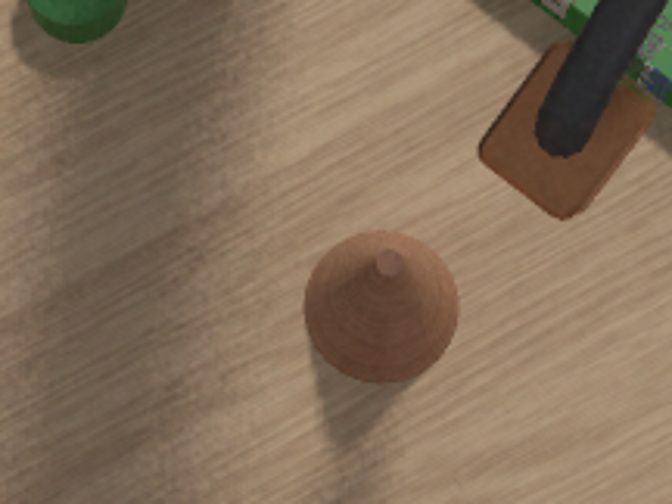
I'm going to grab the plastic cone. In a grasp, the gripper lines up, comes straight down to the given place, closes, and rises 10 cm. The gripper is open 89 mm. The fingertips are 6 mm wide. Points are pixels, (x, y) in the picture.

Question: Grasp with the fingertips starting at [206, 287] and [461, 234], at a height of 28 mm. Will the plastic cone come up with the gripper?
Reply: No
